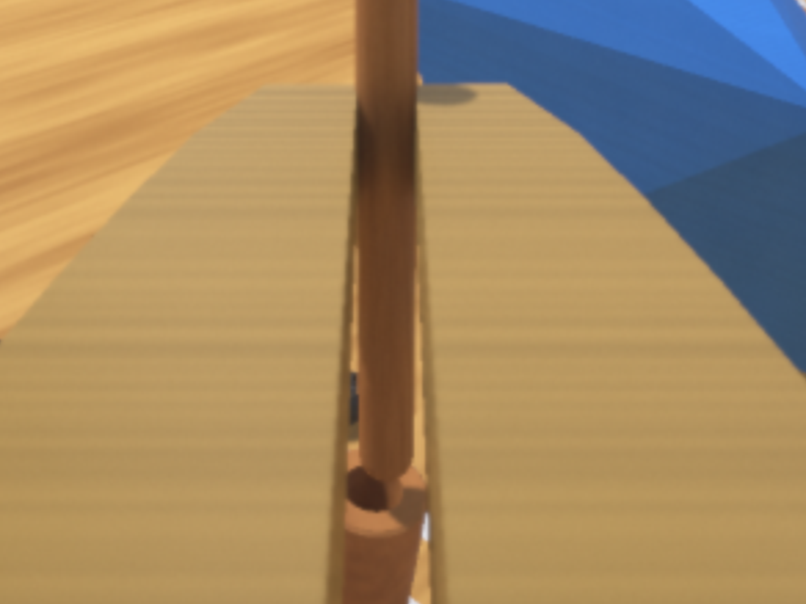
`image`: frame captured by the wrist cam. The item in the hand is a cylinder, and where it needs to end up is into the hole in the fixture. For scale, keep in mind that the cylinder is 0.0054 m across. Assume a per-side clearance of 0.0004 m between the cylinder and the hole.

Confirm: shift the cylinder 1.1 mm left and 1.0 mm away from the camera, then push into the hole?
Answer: No. Swing the cylinder's upper end 8 degrees right, pivoting on its lower end. Then make that move, and guide it straight in.
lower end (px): [386, 473]
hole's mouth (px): [372, 487]
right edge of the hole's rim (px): [403, 493]
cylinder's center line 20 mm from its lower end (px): [386, 300]
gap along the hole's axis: 3.2 mm
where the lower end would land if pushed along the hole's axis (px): [382, 497]
